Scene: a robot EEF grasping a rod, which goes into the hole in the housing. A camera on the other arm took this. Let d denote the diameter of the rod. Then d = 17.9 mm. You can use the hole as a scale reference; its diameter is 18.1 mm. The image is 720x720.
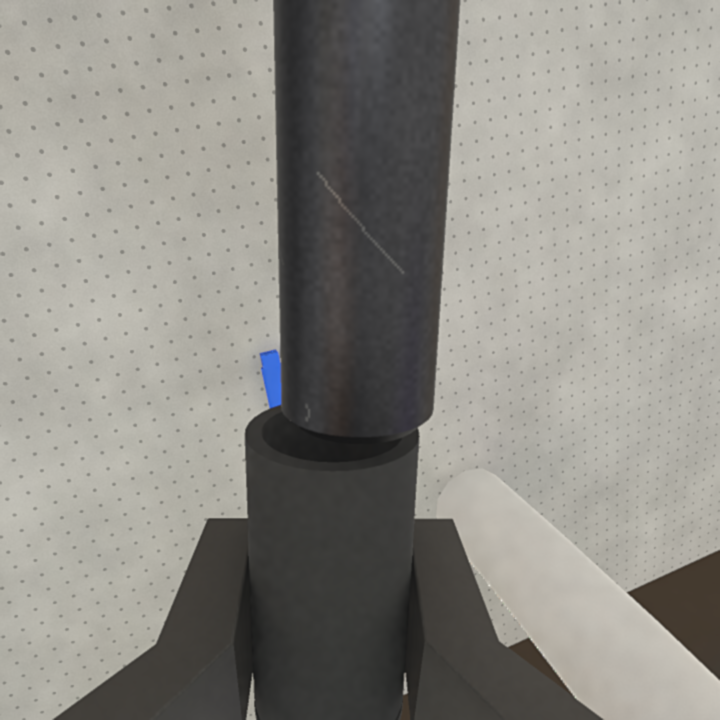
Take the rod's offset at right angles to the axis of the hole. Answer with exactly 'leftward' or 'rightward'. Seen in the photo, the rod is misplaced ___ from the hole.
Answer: rightward
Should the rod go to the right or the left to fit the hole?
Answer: It should go to the left.
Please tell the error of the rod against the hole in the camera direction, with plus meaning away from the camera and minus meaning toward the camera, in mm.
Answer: -5 mm
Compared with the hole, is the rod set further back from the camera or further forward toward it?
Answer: Further forward
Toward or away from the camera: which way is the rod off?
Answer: Toward the camera
